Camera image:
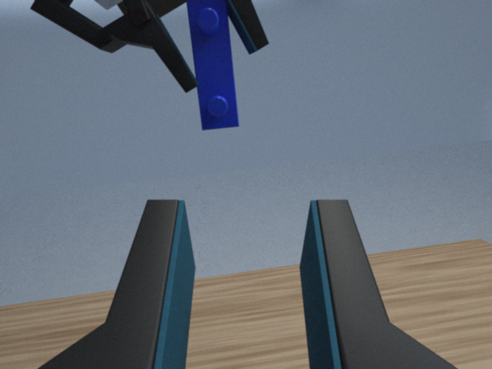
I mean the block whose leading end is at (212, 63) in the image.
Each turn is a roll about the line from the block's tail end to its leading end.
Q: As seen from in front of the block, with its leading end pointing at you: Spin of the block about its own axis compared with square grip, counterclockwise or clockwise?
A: Clockwise

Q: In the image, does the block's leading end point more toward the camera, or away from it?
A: Toward
